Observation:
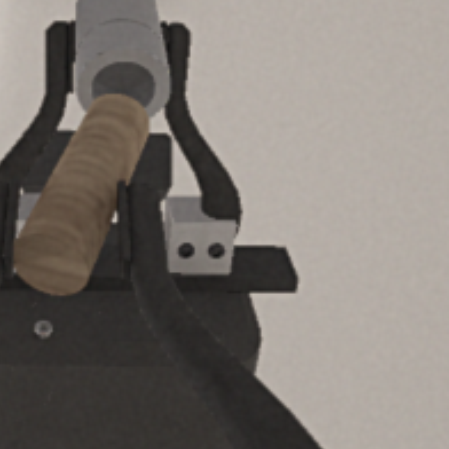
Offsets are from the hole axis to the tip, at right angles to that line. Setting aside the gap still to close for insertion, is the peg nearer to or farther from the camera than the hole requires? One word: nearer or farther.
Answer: nearer

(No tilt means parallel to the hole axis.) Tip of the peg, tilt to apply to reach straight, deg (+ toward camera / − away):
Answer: 3°

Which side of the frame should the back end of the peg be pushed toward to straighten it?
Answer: Right

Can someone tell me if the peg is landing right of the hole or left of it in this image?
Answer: It's landing left of it.

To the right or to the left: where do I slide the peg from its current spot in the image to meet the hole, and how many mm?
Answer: To the right, 1.5 mm
